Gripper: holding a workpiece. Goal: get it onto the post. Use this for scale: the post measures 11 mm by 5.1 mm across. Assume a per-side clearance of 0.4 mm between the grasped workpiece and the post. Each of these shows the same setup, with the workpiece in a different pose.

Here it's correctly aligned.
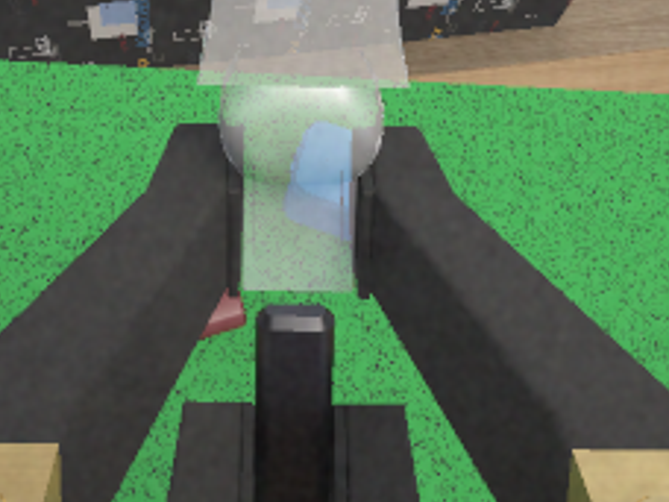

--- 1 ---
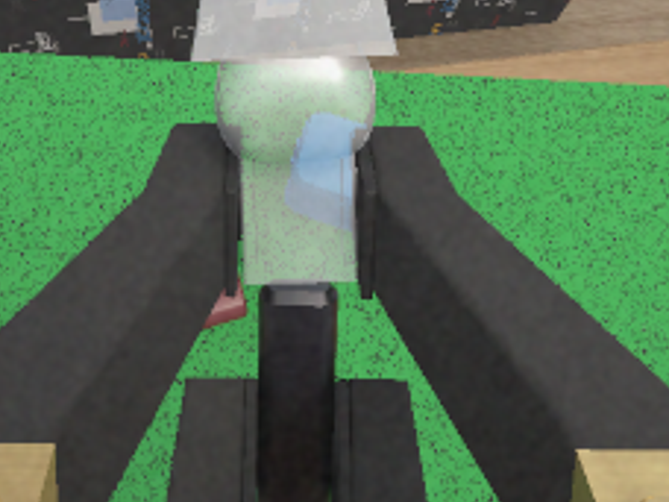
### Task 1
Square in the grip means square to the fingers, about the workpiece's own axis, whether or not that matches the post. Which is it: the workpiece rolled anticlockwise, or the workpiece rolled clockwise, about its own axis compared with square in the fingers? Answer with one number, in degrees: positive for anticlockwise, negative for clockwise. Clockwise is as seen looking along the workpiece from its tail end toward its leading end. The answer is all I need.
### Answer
0

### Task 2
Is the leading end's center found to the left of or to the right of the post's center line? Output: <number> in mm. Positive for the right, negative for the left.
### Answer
0.1

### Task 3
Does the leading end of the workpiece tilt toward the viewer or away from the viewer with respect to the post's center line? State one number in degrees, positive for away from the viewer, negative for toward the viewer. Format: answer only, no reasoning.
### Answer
-9

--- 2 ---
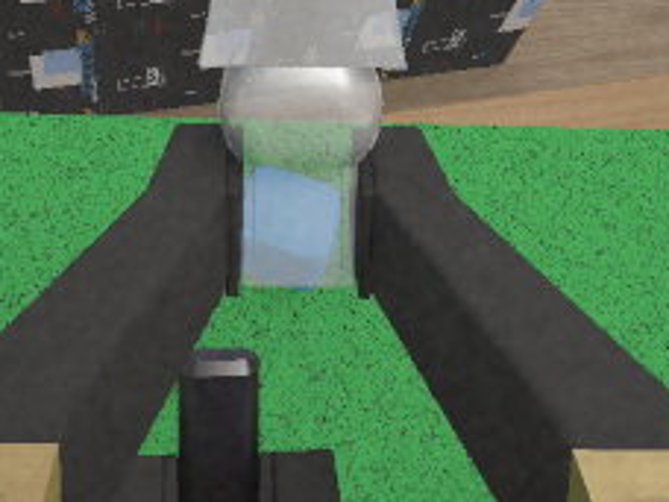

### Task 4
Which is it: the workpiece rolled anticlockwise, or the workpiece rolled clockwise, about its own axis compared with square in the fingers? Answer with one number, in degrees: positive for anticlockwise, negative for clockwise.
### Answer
0

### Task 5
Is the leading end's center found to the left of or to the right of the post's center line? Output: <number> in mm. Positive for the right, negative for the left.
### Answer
10.3

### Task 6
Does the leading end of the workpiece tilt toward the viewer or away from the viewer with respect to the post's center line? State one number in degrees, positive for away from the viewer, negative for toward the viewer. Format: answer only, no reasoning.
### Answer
-3

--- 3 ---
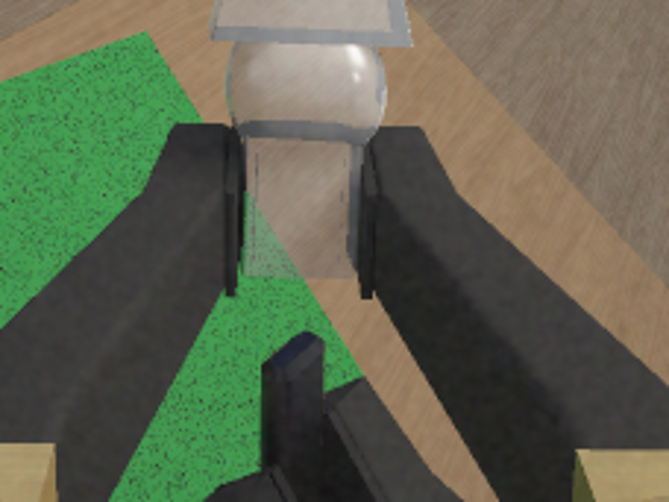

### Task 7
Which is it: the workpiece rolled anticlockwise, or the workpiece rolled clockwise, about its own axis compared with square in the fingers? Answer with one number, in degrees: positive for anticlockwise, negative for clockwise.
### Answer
6

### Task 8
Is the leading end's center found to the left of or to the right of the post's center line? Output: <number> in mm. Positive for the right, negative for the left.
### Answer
0.0

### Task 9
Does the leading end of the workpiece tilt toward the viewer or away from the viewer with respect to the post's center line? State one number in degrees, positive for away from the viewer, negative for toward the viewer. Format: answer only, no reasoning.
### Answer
-15

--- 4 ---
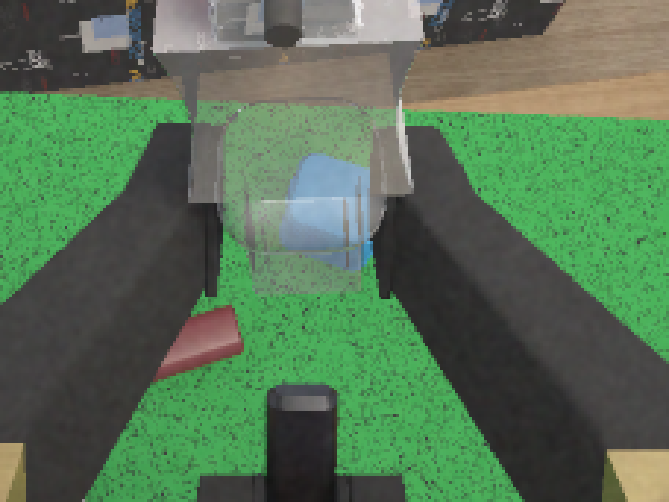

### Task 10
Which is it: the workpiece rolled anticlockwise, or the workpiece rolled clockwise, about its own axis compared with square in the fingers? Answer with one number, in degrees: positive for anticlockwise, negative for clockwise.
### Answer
1

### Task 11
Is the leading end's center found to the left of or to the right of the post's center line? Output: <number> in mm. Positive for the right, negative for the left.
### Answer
0.2

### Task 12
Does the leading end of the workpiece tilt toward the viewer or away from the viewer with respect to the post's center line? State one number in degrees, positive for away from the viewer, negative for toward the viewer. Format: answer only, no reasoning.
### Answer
30

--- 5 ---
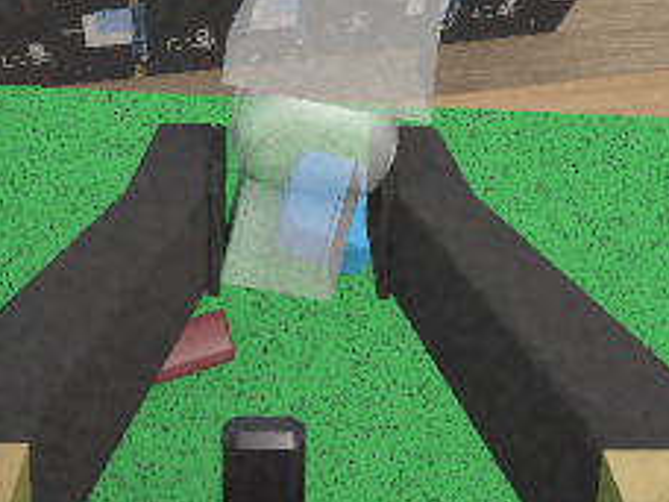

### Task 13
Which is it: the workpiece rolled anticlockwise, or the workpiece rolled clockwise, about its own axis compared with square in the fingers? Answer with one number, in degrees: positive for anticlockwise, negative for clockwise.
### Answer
0

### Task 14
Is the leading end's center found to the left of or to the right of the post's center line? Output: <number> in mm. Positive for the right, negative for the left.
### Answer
1.1

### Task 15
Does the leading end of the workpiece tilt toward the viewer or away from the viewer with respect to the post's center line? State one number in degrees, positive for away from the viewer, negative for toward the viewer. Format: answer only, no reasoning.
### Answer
4

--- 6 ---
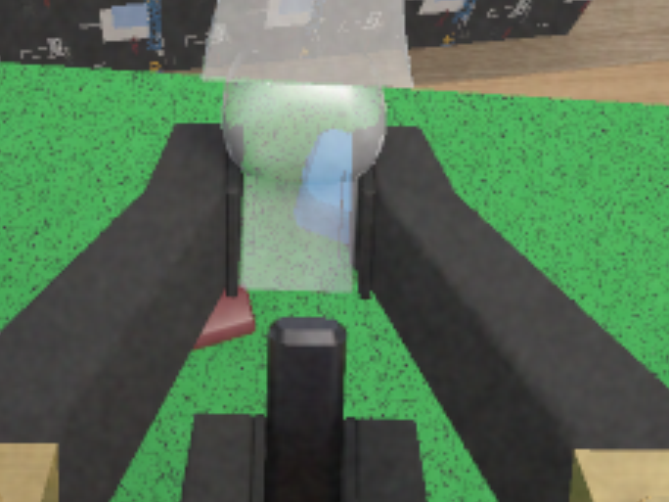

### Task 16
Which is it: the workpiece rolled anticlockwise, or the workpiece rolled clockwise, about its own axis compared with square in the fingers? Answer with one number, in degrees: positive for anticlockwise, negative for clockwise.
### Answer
0

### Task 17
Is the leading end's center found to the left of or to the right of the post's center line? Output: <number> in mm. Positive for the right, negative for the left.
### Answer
-2.0

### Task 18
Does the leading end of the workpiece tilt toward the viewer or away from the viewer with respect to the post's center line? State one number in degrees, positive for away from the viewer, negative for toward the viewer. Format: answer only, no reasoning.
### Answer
-1

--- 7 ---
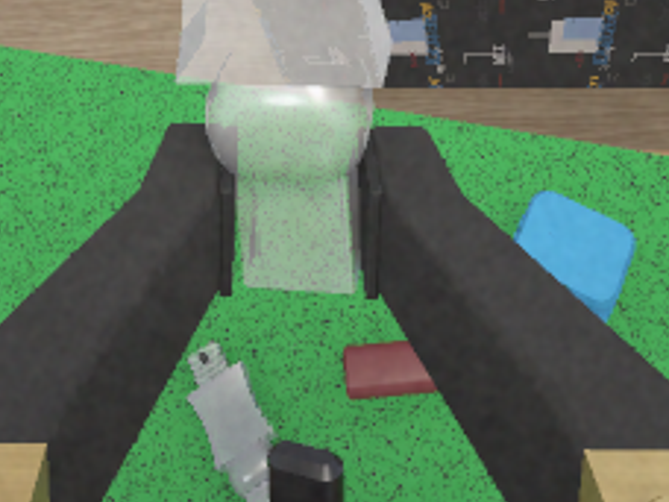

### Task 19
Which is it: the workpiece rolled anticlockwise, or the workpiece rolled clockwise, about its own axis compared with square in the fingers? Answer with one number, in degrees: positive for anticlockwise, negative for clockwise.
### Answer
-13

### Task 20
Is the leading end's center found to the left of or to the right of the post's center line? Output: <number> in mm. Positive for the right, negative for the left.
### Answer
0.7

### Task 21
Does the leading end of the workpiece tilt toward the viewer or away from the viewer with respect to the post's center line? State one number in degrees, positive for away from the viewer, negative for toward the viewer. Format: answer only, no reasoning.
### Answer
0
